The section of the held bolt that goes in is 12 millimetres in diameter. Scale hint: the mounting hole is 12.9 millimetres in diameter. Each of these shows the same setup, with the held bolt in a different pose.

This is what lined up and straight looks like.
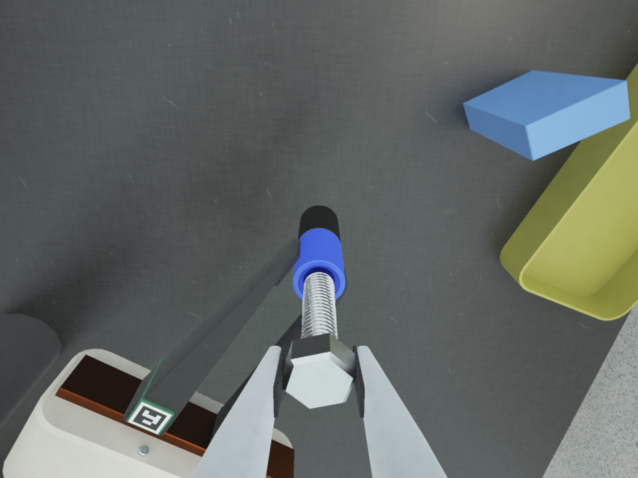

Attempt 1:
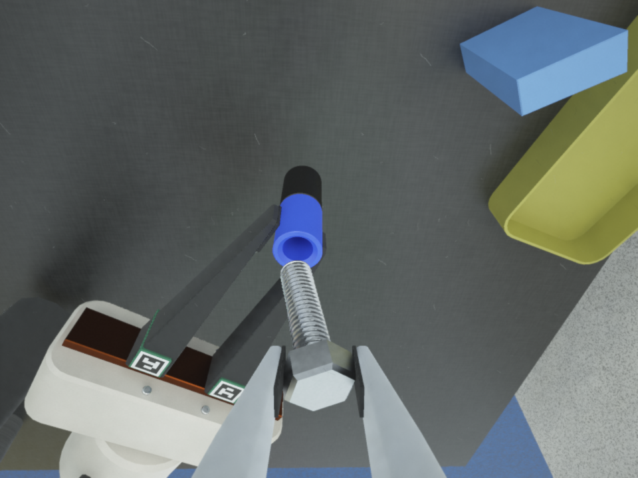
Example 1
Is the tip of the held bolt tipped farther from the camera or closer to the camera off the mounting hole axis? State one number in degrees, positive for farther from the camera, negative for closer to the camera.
1.1
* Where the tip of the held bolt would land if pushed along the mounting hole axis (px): (297, 248)
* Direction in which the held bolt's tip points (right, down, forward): [-0.19, -0.58, 0.79]

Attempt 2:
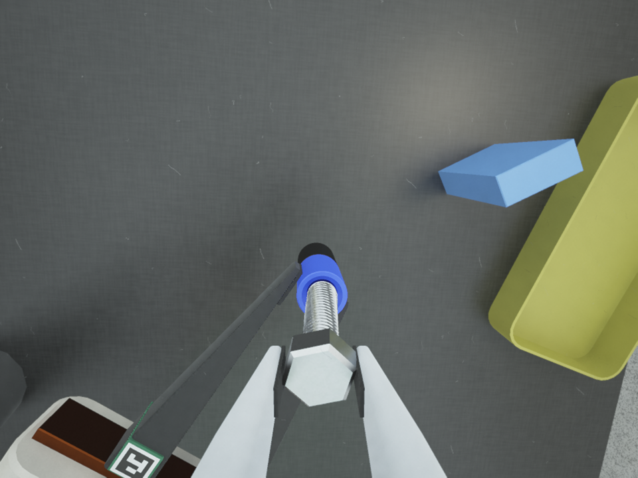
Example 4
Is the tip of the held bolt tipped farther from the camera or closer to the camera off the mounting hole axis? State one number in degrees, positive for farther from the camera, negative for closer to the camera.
-7.3
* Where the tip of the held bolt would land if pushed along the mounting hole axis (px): (321, 291)
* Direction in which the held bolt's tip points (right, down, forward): [0.03, -0.32, 0.95]

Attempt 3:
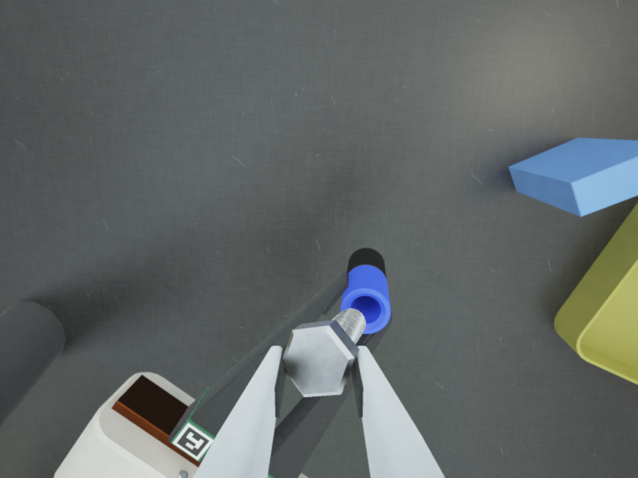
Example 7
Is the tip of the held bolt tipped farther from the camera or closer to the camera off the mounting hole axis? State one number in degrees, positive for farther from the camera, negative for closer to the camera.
13.7
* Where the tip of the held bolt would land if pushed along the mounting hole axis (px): (352, 315)
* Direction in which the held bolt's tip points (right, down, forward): [0.28, -0.01, 0.96]

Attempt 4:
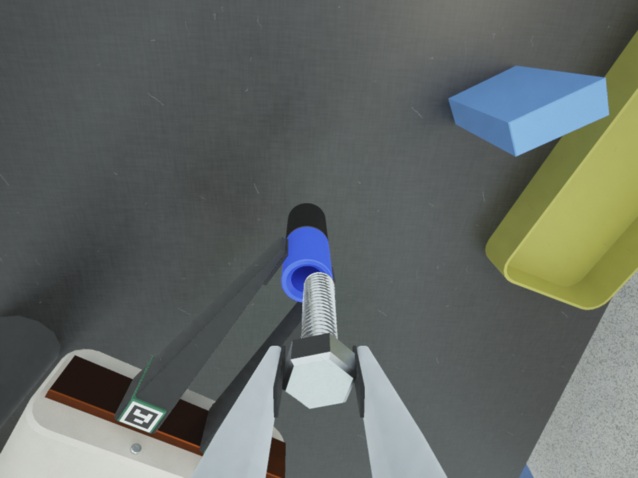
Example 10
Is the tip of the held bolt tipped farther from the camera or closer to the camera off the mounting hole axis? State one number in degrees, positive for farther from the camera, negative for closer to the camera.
1.2
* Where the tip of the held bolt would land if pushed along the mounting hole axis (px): (318, 280)
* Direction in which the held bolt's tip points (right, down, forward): [0.00, -0.43, 0.90]

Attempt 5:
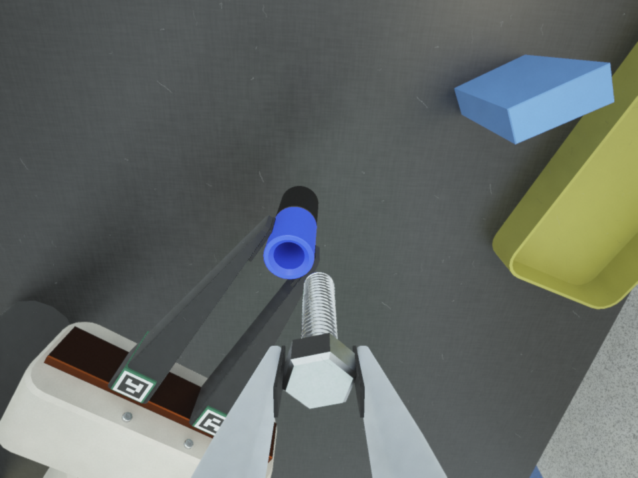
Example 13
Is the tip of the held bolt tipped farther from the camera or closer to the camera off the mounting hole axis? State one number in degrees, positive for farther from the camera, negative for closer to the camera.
1.5
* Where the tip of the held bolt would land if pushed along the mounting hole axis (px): (319, 271)
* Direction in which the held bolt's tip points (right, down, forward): [0.00, -0.43, 0.90]

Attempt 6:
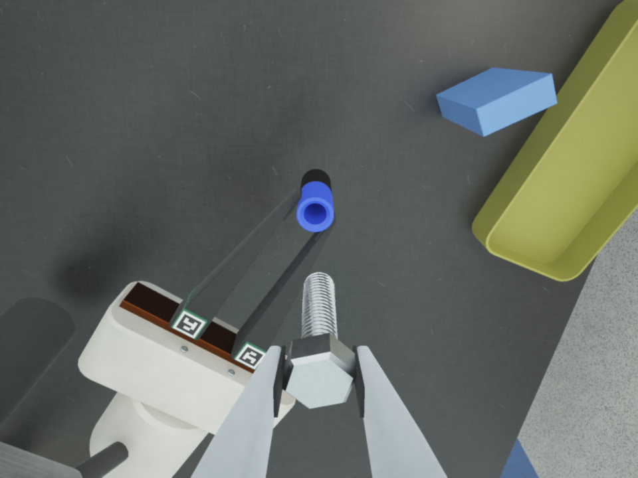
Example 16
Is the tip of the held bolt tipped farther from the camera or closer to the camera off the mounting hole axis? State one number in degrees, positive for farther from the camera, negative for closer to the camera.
-0.3
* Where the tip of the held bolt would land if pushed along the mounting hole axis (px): (319, 219)
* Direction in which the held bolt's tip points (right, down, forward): [0.00, -0.43, 0.90]

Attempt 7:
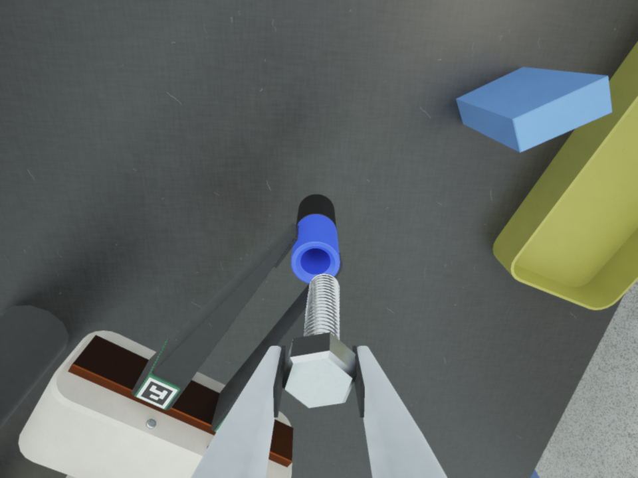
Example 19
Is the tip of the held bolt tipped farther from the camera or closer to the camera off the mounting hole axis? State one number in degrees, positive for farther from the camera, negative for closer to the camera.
1.3
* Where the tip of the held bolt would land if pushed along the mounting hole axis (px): (324, 268)
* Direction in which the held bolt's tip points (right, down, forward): [0.05, -0.41, 0.91]
